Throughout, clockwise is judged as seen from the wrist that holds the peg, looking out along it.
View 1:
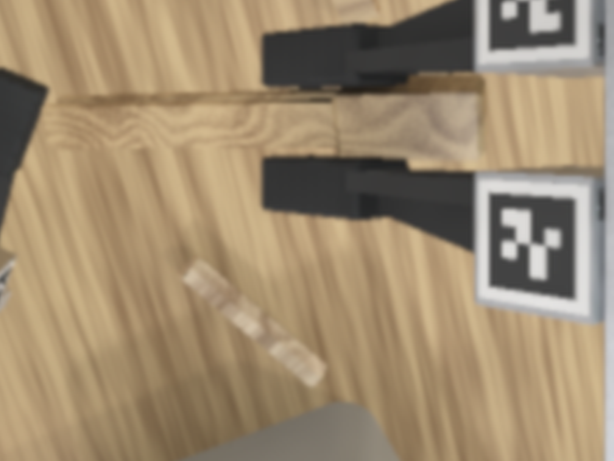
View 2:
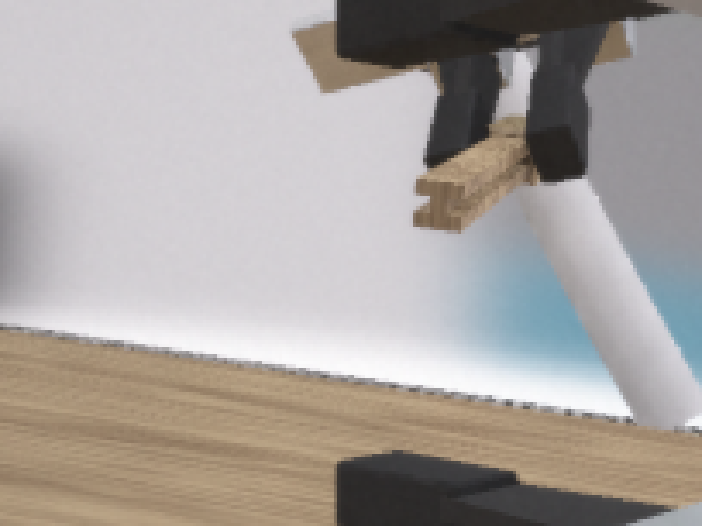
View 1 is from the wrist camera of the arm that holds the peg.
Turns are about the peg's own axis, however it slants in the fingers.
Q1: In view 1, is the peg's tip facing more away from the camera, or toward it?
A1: away
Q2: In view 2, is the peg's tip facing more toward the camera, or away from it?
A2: toward
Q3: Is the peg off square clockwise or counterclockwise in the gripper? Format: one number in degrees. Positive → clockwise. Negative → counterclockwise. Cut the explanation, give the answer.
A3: -18.8
